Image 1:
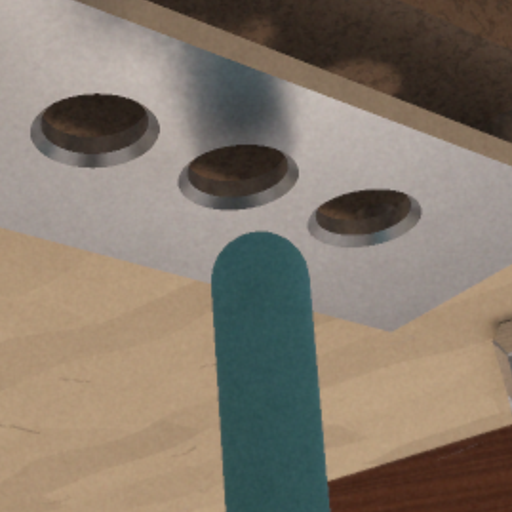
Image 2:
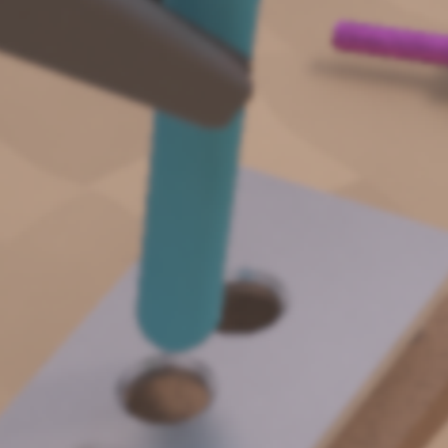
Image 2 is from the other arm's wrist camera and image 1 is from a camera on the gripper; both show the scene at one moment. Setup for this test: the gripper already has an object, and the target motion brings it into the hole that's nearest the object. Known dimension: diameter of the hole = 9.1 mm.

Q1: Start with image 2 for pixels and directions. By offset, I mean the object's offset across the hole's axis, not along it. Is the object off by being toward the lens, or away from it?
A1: Away from the lens, 1.3 mm.
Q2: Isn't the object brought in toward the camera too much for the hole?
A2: No
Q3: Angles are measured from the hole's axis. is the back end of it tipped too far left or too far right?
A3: right
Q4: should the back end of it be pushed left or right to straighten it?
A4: left
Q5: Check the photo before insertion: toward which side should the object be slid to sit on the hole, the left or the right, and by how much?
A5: The left, 1.1 mm
